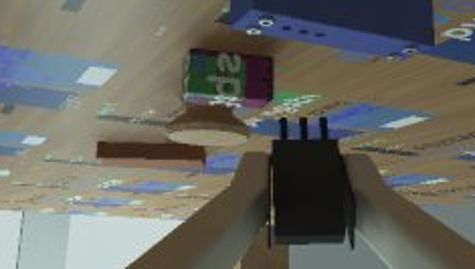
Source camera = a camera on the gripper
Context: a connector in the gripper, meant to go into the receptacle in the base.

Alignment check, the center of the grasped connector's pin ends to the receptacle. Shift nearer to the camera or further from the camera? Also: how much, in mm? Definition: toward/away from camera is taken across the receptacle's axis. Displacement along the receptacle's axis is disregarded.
Further, 0.1 mm
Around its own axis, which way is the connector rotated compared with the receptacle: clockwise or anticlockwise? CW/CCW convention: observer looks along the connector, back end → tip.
Anticlockwise
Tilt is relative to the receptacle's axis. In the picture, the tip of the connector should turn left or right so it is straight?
right
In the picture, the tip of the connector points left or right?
left
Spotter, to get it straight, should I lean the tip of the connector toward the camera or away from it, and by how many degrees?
Toward the camera, 16°
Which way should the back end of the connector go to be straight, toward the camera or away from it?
Away from the camera, by 16°.
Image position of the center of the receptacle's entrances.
(303, 31)
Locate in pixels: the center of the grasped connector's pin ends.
(303, 118)
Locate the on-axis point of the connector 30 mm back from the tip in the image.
(309, 232)
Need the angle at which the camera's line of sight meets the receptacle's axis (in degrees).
69°
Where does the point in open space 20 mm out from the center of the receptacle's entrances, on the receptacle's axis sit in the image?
(303, 105)
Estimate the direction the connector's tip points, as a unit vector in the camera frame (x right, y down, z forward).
[-0.03, -0.86, 0.51]
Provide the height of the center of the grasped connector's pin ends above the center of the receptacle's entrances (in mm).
23.6 mm
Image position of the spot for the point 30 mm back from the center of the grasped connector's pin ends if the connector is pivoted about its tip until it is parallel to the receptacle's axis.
(302, 239)
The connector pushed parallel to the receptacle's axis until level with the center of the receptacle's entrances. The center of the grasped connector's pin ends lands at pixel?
(303, 31)
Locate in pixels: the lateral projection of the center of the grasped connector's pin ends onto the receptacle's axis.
(303, 119)
